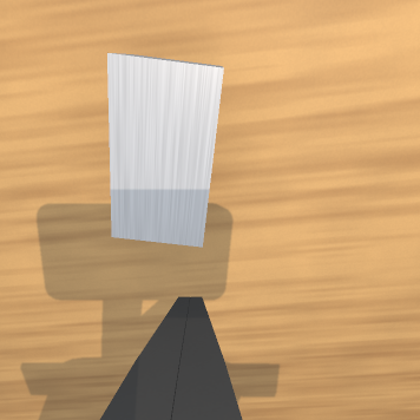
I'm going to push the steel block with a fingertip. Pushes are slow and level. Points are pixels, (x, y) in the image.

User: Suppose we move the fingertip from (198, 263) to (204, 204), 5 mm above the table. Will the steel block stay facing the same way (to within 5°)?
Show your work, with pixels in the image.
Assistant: In the image, it goes mostly up.
The center of mass is at (167, 150). Projected to the push's height, it's at (171, 143).
The push's line passes right of the center of mass.
Pushing up, right of the center of mass, turns it counterclockwise.
Answer: No.
